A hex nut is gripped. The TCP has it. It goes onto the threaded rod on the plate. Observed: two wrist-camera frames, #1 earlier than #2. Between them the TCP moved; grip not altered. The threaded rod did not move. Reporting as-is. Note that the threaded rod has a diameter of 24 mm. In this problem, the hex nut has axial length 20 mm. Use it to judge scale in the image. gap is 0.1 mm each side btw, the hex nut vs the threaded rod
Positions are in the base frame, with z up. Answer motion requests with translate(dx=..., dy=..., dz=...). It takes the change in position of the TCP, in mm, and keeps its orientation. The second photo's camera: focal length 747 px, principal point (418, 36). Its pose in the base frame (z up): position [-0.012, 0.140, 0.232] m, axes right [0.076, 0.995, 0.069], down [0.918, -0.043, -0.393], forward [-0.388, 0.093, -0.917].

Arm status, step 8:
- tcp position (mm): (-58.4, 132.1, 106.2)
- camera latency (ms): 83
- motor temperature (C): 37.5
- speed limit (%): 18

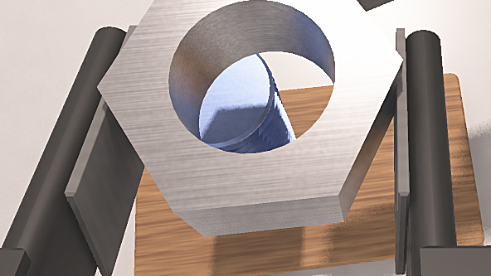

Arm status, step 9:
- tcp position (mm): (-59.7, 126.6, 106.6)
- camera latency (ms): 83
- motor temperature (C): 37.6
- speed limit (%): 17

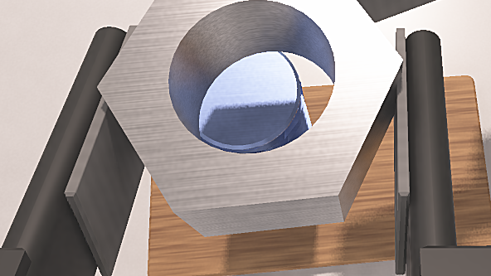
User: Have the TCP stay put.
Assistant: translate(dx=0.0, dy=0.0, dz=0.0)
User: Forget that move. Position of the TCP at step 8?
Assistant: (-58.4, 132.1, 106.2)
